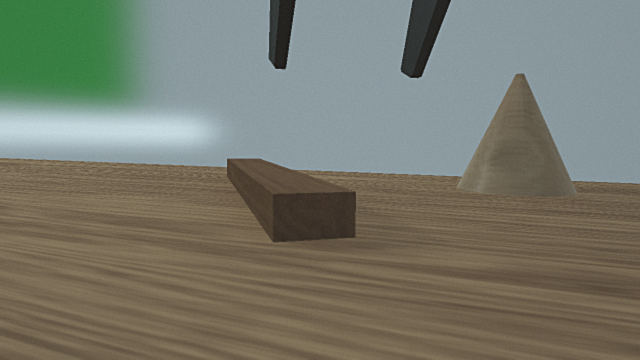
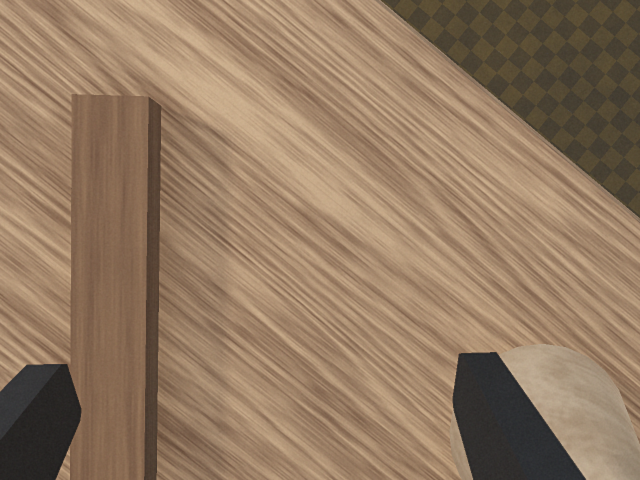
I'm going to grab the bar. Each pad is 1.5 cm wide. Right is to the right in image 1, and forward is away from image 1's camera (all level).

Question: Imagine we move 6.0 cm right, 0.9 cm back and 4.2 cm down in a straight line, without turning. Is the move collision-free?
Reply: No.
